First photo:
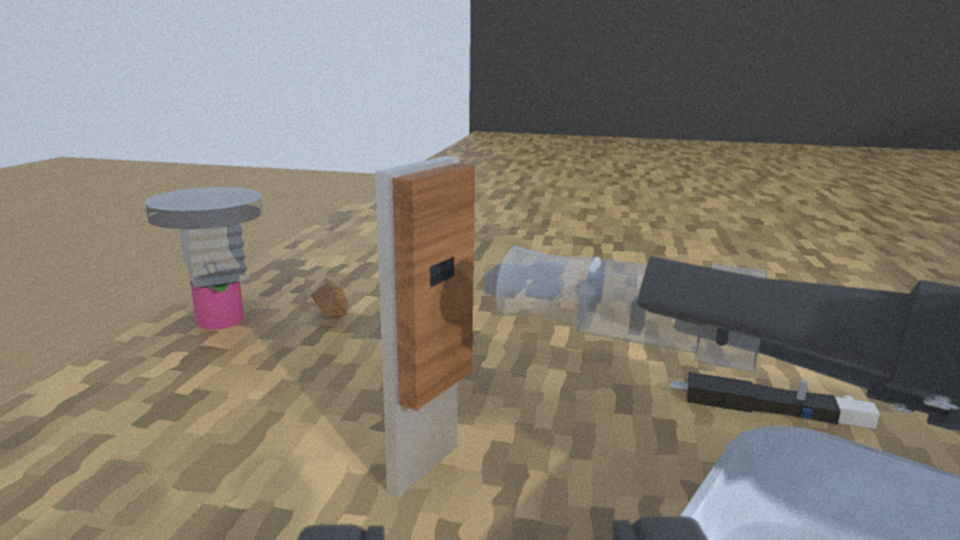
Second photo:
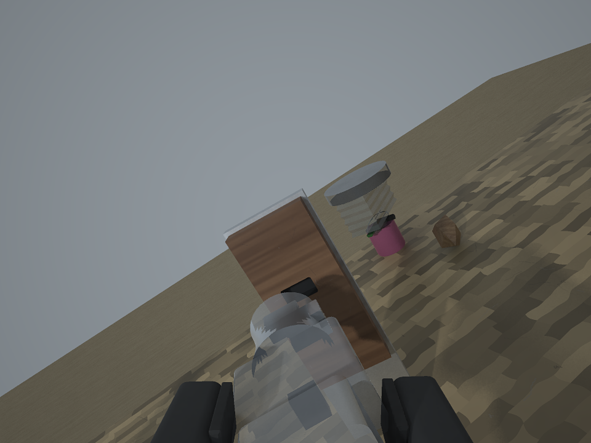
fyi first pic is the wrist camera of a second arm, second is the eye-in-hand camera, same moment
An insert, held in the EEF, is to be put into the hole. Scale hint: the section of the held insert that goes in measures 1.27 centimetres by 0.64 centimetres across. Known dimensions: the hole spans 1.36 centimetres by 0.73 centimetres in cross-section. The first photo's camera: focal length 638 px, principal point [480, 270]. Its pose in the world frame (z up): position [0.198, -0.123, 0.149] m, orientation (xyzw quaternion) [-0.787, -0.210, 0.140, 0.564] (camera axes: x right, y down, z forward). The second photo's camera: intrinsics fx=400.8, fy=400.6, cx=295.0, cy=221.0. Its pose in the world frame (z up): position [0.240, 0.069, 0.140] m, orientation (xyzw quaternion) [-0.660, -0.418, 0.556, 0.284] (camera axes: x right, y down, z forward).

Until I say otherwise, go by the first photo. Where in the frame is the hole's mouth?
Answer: [442, 271]
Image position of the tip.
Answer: [492, 277]
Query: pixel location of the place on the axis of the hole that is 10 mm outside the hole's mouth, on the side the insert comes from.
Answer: [468, 277]
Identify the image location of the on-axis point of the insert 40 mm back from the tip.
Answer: [625, 298]
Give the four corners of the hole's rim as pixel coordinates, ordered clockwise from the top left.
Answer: [429, 266], [454, 255], [454, 276], [429, 288]
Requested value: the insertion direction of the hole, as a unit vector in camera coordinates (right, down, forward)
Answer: [-0.84, -0.19, 0.51]
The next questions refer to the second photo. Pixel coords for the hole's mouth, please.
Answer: [299, 291]
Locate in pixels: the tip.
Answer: [283, 315]
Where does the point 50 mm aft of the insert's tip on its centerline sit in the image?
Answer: [305, 407]
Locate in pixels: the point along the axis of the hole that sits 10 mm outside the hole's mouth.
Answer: [299, 303]
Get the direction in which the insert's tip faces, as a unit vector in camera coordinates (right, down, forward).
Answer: [-0.13, -0.18, 0.98]
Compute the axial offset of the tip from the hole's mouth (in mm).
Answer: 21 mm
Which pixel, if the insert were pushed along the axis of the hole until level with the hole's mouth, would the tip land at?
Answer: [285, 289]
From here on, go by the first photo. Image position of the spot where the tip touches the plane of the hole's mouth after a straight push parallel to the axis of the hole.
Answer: [434, 264]
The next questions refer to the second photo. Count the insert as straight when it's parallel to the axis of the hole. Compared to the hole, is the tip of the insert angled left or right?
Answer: Left.
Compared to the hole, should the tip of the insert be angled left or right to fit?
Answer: Right.
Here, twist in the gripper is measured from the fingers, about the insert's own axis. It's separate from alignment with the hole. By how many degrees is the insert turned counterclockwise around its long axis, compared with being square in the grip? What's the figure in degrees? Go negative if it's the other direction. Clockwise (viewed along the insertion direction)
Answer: 26.2
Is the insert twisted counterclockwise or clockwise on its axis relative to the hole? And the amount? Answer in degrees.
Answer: clockwise, 2.0°
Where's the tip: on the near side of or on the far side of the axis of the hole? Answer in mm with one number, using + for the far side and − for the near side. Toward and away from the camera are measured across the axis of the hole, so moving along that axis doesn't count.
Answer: -1
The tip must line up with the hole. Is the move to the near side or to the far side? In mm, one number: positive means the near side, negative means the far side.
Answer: -1
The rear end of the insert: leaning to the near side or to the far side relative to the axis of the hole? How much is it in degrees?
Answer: near side, 5.4°
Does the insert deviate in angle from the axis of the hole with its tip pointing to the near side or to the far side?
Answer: far side
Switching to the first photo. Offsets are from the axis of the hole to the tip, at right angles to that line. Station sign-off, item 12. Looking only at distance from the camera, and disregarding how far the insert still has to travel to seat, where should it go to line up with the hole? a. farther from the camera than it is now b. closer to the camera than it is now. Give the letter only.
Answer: a
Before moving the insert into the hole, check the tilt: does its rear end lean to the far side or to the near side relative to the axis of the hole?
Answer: far side
